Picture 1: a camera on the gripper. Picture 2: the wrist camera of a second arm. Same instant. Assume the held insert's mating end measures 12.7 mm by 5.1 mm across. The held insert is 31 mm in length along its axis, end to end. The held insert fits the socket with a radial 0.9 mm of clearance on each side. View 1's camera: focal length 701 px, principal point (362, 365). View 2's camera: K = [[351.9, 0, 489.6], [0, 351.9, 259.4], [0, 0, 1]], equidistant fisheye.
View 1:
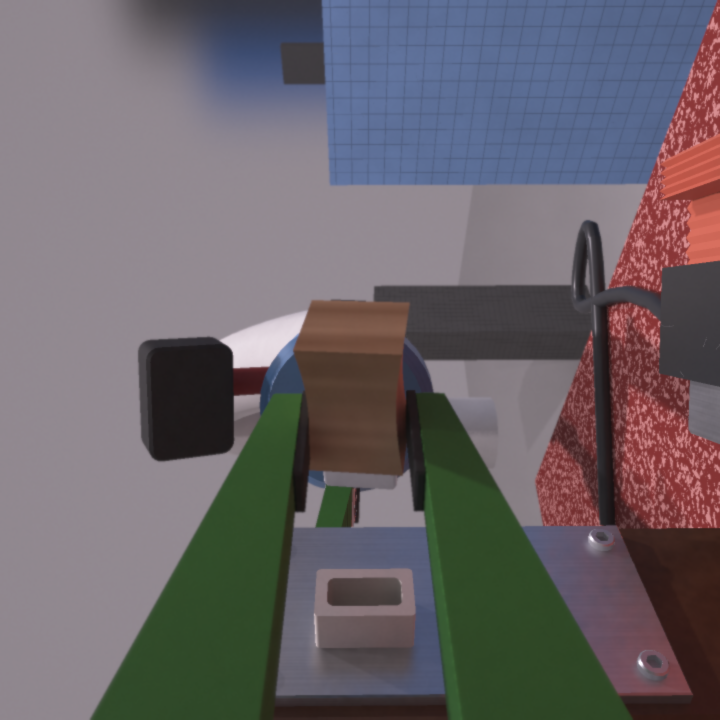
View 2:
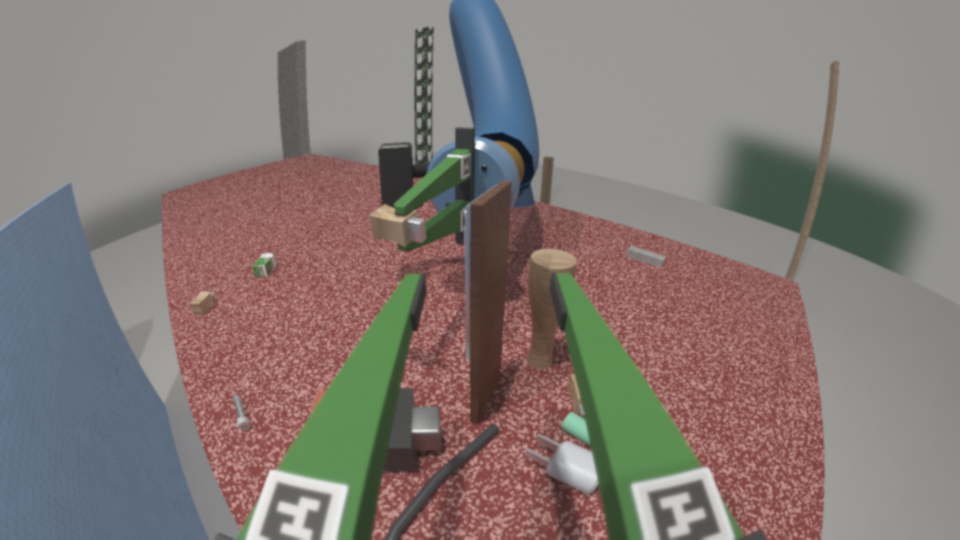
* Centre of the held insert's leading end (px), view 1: (361, 477)
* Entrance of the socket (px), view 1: (364, 591)
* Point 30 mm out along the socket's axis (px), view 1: (364, 470)
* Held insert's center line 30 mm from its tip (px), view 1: (354, 333)
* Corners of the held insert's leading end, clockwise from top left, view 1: (330, 466), (397, 470), (394, 489), (325, 485)
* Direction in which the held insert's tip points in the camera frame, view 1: [0.04, 0.83, 0.56]
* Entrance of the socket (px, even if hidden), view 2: (468, 237)
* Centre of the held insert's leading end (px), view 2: (422, 231)
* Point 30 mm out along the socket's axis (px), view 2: (419, 230)
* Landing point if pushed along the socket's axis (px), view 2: (467, 238)
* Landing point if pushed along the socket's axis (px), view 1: (362, 583)
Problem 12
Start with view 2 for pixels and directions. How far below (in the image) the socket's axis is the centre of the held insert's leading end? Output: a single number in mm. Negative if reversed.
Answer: 0.4
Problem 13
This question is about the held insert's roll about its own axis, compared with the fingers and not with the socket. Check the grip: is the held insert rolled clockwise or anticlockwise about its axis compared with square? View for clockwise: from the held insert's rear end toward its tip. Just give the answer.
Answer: Clockwise
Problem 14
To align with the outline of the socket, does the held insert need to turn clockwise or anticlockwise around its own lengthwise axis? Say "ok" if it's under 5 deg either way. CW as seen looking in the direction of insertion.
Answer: Anticlockwise
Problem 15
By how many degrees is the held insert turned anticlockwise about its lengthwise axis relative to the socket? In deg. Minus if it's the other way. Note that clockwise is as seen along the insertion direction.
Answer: -8
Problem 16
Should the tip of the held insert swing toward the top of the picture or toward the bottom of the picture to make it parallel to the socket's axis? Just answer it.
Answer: Up
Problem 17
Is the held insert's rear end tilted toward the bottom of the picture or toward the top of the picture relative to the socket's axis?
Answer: Up
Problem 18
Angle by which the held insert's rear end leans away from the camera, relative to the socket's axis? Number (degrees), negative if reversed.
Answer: 2
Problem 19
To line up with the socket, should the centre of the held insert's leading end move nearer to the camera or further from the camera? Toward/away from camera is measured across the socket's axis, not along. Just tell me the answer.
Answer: Further
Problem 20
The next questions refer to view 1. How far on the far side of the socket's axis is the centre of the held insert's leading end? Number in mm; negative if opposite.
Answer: 2.1
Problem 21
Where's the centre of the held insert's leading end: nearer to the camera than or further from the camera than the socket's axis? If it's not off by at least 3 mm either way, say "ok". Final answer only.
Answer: ok
